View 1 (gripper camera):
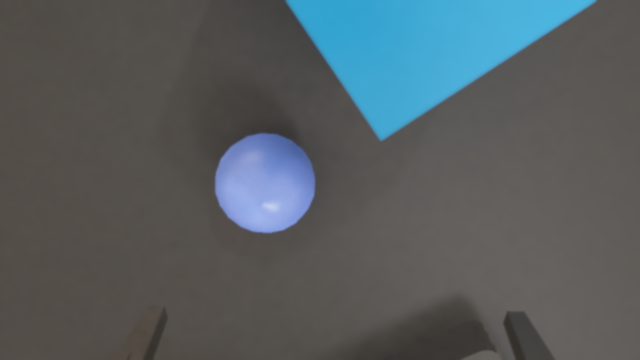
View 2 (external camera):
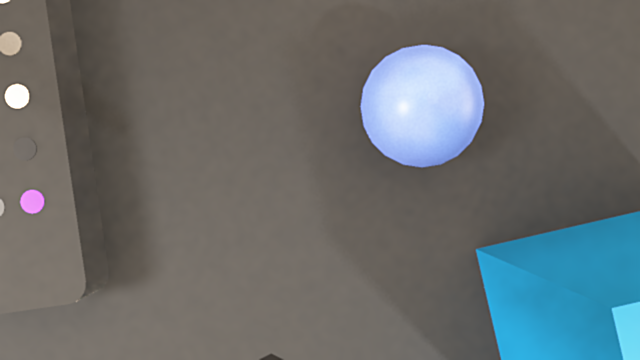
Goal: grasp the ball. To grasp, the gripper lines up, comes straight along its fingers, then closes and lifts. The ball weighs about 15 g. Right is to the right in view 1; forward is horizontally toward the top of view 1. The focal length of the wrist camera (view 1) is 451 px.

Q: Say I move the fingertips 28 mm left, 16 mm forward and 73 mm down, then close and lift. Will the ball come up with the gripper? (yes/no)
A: yes
